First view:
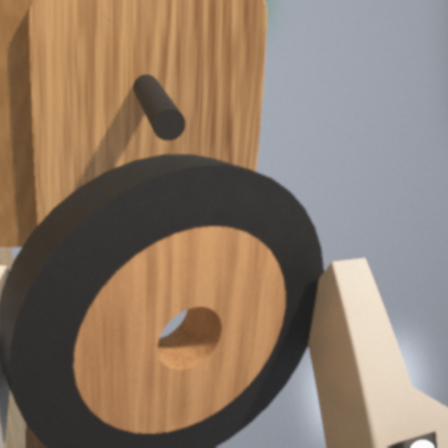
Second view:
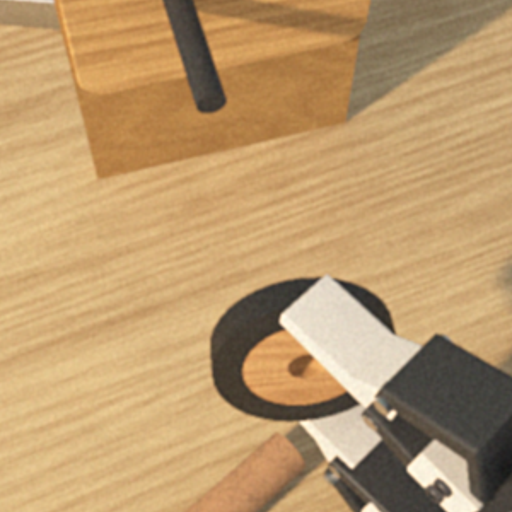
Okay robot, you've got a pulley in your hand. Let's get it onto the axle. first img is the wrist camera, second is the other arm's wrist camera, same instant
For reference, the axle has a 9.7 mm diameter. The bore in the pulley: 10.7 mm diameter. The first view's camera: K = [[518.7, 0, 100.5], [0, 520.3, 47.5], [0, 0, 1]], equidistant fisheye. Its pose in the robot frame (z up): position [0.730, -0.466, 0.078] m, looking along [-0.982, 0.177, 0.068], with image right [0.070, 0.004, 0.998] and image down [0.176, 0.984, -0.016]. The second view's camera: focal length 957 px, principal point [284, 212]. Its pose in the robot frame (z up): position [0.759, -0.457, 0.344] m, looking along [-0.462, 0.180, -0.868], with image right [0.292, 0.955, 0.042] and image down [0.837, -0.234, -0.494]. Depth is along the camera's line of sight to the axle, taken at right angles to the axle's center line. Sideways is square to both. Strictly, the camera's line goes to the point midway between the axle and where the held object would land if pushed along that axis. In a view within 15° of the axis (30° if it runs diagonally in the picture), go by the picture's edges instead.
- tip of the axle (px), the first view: [169, 125]
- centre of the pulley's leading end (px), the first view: [159, 311]
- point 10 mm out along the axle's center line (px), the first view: [176, 136]
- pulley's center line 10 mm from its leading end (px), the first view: [190, 338]
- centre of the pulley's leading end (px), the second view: [301, 338]
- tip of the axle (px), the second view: [211, 103]
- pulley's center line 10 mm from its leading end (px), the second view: [306, 366]
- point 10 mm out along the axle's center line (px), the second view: [220, 130]
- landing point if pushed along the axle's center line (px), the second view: [232, 129]
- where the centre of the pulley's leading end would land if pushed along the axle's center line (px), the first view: [115, 147]
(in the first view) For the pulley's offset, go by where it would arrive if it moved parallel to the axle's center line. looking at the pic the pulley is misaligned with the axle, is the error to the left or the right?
to the left
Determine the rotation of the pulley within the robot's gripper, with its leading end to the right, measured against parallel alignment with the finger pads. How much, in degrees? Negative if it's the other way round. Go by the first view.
-21
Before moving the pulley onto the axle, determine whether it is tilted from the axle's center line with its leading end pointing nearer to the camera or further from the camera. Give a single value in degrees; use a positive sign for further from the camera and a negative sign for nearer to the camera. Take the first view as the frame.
+3
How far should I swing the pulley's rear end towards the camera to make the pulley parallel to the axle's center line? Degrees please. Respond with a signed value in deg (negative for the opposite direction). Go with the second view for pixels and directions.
-19
